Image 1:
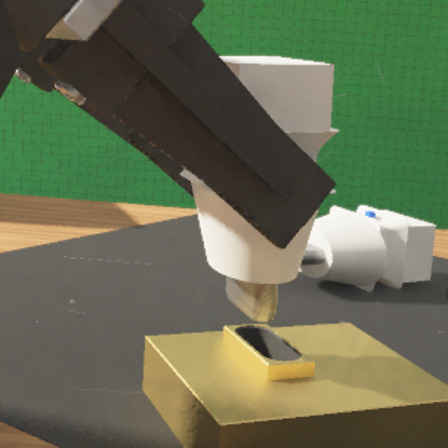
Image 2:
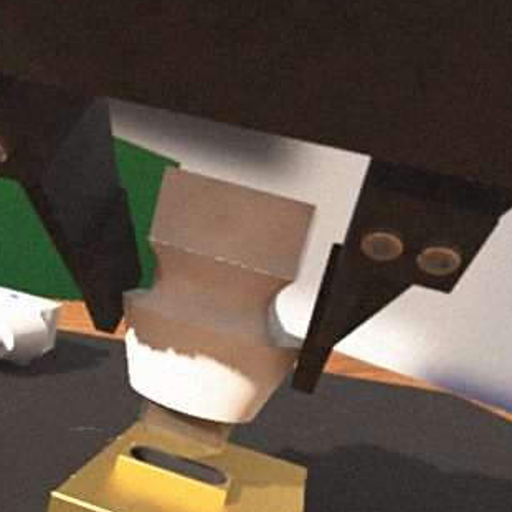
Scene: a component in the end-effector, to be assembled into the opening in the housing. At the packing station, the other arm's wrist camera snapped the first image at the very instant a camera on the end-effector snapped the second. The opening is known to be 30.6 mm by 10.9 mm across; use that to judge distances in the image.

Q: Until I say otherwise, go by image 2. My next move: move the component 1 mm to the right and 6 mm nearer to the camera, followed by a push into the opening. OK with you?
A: No. That move goes the wrong way. Tilt the component's tail end 3° further from the camera, pivoting on its bottom. Move the component 1 mm to the right and 6 mm further from the camera. Then push it straight in.
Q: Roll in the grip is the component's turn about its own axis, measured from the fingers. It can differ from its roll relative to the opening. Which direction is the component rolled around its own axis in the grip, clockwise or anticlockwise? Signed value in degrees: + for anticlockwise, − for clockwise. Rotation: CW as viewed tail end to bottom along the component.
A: 0
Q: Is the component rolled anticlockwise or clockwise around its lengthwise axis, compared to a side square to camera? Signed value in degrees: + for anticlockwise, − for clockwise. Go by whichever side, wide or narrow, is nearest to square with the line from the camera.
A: -10
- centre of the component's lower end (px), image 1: (250, 307)
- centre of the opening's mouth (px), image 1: (267, 342)
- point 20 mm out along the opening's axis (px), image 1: (271, 277)
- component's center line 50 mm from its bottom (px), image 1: (256, 139)
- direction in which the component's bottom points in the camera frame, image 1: [-0.03, 0.98, 0.20]
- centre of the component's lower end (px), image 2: (180, 438)
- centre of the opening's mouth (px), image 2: (178, 464)
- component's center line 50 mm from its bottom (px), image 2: (225, 273)
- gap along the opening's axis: 11 mm
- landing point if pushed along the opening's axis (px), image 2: (171, 472)
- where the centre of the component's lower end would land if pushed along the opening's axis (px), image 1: (247, 343)
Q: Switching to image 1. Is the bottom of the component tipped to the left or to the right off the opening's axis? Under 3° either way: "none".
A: none
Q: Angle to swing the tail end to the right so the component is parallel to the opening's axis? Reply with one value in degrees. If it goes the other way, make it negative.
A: 2
